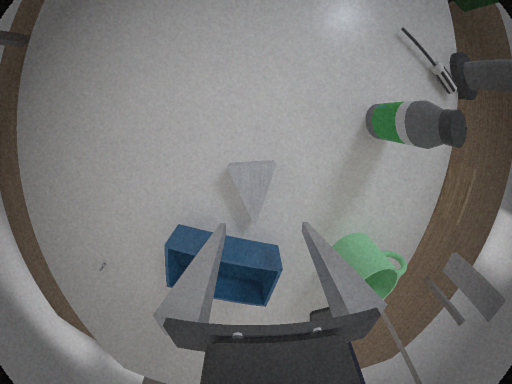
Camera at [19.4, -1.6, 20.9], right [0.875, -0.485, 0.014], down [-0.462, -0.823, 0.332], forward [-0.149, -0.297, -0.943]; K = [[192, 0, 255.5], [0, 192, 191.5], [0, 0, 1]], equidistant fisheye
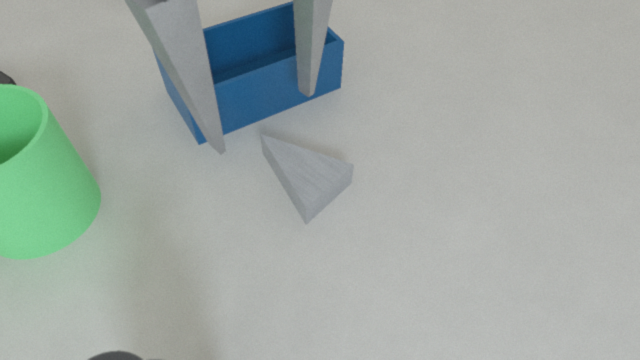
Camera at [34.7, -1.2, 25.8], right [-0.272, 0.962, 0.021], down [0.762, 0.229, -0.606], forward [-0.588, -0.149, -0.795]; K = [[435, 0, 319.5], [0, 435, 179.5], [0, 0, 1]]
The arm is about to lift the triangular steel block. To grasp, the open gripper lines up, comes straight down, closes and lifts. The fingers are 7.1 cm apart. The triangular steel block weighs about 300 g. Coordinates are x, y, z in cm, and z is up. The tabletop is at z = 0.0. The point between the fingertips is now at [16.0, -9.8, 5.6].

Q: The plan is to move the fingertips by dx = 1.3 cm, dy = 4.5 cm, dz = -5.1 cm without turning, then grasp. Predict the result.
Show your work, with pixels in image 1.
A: Open fingertips: [220, 167] and [285, 167]
Their height above the table: 0.5 cm
Way in: clear.
The fingers overlap it by 1.7 cm from their tips.
Width at the pads: 4.9 cm
Once gripped, the pads press on it head-on.
Weight: about 300 g
Center of mass: [252, 184], 2.0 cm horizontally from the middle of where it's gripped
The pads can hold that.
Answer: It's held firmly, and lifts cleanly.
